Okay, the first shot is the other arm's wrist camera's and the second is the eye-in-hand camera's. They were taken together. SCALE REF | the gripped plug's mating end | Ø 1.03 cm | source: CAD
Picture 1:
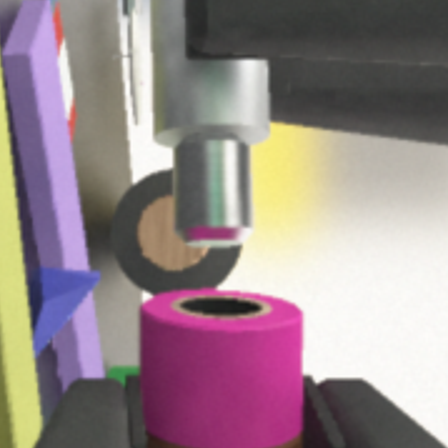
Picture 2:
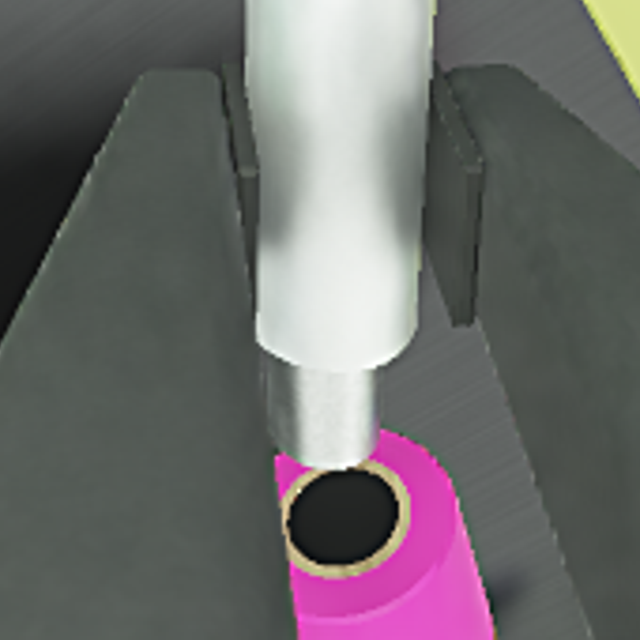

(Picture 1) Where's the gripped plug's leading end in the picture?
(214, 243)
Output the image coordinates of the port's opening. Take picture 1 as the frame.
(220, 306)
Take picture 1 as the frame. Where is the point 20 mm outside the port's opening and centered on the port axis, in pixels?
(222, 152)
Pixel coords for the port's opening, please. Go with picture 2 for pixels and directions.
(342, 515)
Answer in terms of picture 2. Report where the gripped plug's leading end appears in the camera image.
(322, 438)
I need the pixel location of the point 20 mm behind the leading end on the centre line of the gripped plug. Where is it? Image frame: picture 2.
(330, 251)
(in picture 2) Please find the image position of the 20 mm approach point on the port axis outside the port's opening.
(286, 344)
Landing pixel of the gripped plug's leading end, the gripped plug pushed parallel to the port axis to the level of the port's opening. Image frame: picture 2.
(345, 507)
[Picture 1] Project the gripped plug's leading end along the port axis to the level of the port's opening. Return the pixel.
(213, 305)
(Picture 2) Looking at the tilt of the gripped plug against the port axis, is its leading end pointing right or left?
left
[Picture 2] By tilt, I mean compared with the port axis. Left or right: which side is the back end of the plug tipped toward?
Right
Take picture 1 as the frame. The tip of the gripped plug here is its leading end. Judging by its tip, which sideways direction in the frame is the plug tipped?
Right
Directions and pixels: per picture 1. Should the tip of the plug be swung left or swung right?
It should be swung left.
